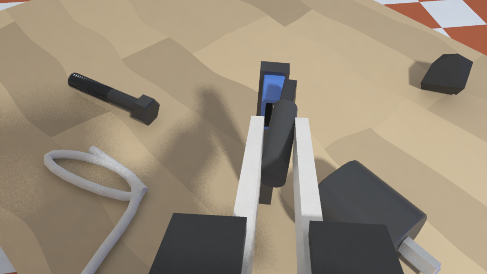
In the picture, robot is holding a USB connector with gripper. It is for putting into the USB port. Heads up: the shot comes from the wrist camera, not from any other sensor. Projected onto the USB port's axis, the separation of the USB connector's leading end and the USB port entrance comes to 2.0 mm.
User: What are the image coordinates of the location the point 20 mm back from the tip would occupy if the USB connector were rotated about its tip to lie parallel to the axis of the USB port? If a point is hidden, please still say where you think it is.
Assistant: (289, 132)
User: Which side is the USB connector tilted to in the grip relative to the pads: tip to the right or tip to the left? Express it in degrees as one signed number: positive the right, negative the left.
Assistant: 7
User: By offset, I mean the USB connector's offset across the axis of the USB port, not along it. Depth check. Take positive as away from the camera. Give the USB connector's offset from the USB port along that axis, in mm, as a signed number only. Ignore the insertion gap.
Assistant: -13.5
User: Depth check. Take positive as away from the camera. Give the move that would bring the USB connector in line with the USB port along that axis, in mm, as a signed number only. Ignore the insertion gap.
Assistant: +13.5
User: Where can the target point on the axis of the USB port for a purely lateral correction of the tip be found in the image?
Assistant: (271, 118)
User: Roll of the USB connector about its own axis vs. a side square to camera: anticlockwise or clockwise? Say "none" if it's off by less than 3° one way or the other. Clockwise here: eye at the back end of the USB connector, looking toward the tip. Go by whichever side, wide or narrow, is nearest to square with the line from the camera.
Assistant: anticlockwise
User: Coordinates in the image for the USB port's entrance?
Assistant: (271, 115)
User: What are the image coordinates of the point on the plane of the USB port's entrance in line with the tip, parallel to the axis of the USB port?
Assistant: (289, 88)
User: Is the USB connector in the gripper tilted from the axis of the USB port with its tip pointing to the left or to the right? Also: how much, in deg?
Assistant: 7° right
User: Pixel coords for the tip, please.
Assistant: (289, 92)
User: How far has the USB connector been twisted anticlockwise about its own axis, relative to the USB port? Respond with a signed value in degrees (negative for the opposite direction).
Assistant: 3
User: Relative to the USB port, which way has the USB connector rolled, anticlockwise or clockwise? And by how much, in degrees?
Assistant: 3° anticlockwise
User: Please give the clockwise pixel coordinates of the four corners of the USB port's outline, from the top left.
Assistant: (265, 102), (279, 103), (276, 127), (263, 126)
